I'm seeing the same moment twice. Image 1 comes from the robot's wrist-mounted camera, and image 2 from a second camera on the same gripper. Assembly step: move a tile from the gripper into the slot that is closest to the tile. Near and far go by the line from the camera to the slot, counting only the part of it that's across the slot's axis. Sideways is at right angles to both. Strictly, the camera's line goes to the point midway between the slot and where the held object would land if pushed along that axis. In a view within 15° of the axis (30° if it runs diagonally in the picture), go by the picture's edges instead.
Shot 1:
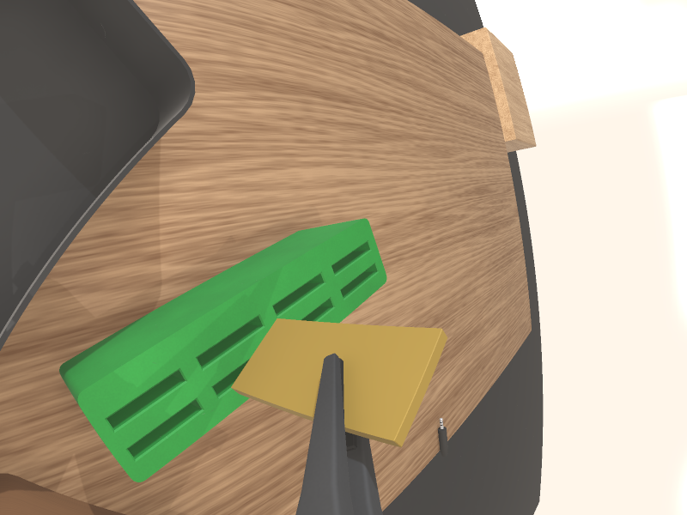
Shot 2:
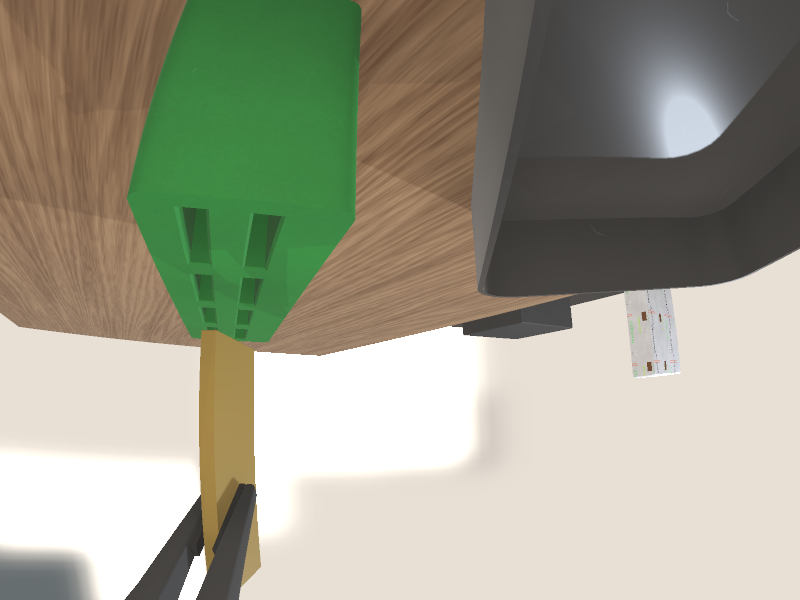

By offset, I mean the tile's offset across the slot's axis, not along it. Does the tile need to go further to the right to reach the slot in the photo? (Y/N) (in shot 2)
Y

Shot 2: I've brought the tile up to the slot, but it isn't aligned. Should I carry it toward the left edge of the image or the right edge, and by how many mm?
The right edge, 5.1 mm

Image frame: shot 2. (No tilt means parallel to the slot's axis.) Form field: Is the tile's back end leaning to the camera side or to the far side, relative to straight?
The back end leans 2° to the camera side.

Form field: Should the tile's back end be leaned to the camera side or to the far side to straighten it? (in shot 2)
The back end should be leaned 2° to the far side.
